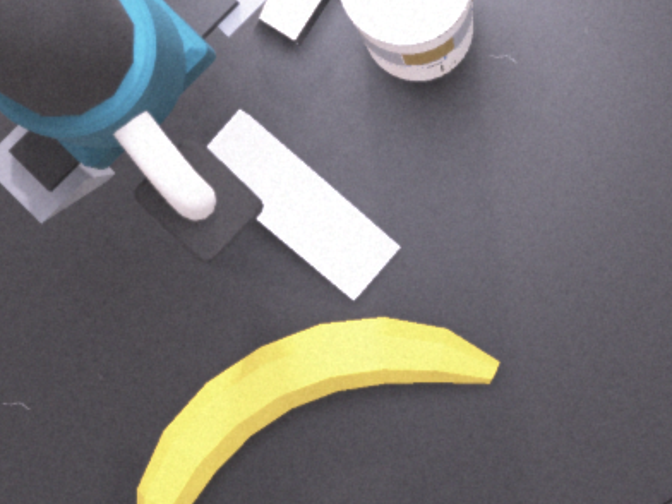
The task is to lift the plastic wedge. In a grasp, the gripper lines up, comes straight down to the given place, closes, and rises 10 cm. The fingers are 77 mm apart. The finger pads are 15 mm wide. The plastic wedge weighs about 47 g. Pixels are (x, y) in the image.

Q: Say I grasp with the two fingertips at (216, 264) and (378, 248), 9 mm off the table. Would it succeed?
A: No.
